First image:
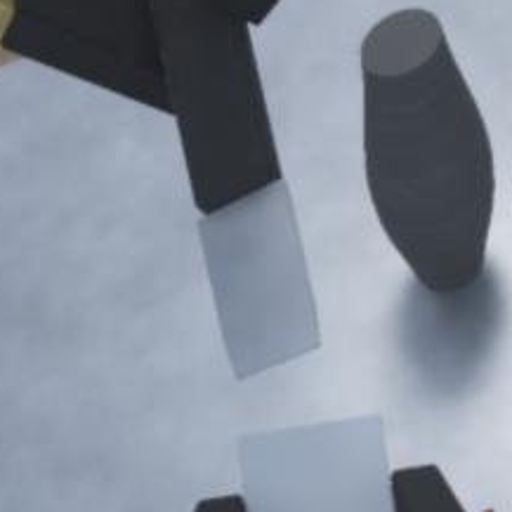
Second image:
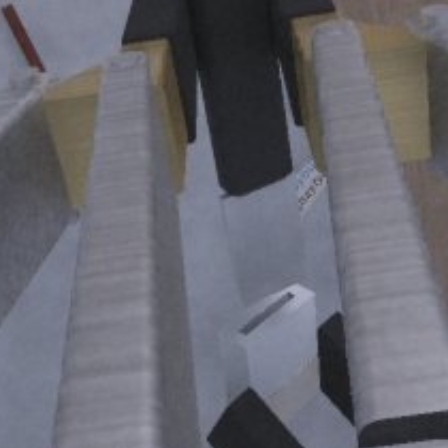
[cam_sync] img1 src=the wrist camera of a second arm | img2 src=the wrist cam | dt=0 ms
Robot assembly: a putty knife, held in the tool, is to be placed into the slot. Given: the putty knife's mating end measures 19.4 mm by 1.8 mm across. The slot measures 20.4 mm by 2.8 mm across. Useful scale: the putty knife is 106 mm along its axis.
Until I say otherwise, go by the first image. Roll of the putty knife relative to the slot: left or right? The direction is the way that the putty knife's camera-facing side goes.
left
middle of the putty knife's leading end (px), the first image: (277, 363)
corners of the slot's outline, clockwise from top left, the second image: (237, 330), (288, 290), (295, 294), (245, 334)
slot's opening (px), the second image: (267, 311)

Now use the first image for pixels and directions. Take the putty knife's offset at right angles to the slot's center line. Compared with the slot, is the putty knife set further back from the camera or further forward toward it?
Further forward

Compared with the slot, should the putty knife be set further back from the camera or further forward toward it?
Further back
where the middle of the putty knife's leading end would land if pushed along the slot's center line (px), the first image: (286, 425)

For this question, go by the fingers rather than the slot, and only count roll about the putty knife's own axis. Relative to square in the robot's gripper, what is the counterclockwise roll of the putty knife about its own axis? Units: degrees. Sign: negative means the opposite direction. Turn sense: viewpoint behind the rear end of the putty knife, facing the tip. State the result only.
25
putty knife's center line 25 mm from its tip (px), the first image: (249, 239)
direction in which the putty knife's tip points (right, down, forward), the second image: [0.15, 0.89, 0.43]
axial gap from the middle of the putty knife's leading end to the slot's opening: 12.0 mm
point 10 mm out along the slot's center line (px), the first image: (302, 384)
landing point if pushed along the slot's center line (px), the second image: (278, 330)
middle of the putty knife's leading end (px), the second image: (274, 292)
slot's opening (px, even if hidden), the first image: (309, 433)
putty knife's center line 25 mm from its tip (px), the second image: (261, 210)
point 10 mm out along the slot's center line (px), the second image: (264, 281)

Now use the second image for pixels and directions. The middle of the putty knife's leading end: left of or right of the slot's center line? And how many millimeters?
2.3 mm right

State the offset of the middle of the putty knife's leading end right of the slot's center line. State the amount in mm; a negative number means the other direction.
2.3
